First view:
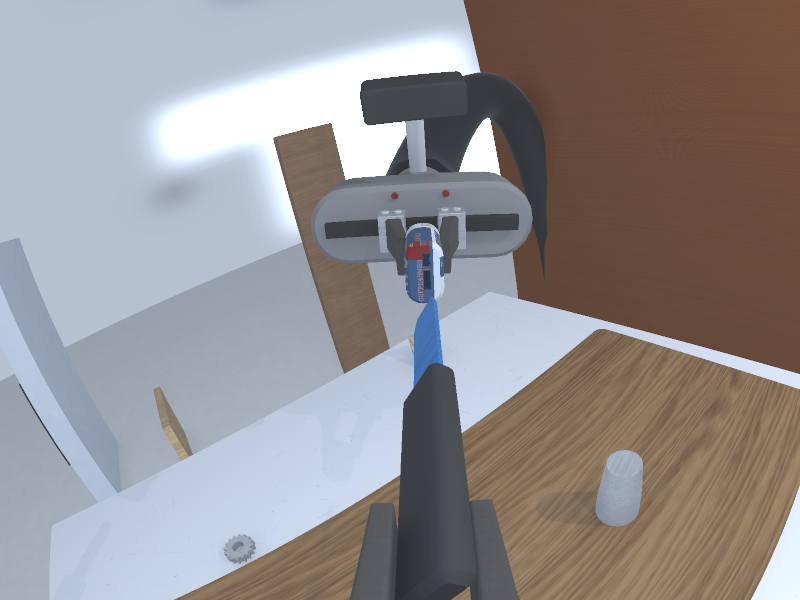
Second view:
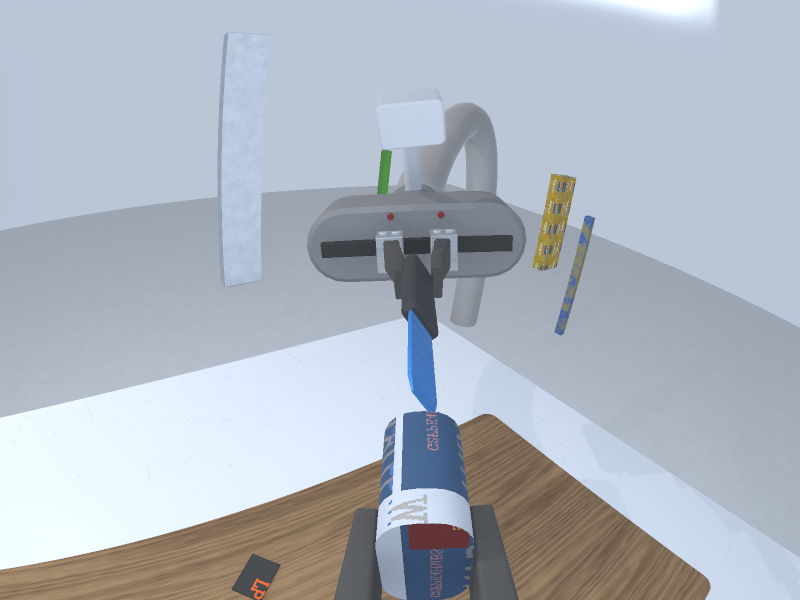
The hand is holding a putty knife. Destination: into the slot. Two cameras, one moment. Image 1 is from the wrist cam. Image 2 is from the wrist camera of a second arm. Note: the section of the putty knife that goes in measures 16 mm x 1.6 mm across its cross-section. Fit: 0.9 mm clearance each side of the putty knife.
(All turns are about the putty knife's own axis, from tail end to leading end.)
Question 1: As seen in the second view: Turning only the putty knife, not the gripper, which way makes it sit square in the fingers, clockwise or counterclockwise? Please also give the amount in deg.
31° clockwise

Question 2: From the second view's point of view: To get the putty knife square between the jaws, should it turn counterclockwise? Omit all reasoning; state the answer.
no
